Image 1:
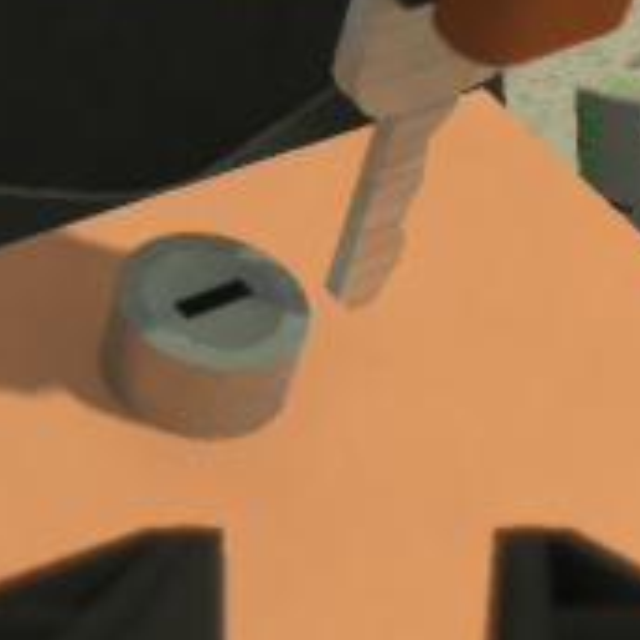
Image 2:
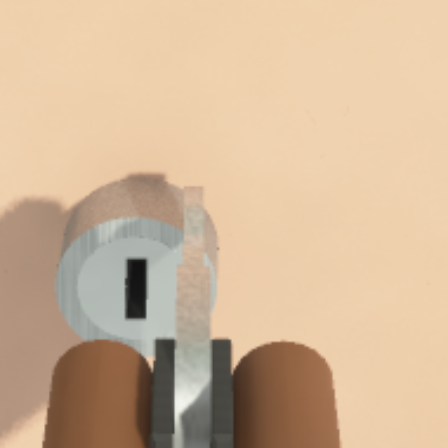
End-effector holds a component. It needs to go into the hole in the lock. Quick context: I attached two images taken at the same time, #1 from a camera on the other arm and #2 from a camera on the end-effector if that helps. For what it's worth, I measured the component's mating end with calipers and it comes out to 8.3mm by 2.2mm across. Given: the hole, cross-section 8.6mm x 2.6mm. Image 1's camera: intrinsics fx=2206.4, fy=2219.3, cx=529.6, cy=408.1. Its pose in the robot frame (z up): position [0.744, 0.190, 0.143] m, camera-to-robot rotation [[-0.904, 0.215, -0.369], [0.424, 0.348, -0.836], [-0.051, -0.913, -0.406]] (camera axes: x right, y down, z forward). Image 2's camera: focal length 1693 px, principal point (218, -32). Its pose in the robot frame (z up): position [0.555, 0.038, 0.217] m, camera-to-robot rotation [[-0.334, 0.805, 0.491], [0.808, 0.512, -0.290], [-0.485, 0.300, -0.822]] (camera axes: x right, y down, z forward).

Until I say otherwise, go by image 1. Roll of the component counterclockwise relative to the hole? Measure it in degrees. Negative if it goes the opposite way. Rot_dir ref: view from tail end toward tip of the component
0

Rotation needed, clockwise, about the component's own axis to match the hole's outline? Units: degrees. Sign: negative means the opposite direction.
0

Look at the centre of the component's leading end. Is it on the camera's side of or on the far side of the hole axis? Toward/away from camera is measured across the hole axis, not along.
Far side

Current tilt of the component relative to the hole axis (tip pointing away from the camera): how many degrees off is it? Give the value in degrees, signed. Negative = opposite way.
3

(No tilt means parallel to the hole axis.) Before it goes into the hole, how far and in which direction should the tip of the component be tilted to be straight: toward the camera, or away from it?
3° toward the camera
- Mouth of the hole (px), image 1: (213, 299)
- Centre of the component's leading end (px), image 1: (355, 301)
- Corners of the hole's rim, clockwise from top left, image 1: (171, 303), (239, 278), (255, 294), (187, 320)
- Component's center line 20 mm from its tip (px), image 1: (403, 155)
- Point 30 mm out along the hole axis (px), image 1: (280, 57)
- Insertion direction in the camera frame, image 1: [-0.29, 0.69, 0.66]
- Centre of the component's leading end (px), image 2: (193, 195)
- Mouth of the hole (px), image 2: (136, 288)
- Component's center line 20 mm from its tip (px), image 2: (193, 291)
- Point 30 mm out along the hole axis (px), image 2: (118, 441)
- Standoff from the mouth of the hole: 0 mm
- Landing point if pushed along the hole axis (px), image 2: (193, 194)
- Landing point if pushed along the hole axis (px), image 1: (354, 303)
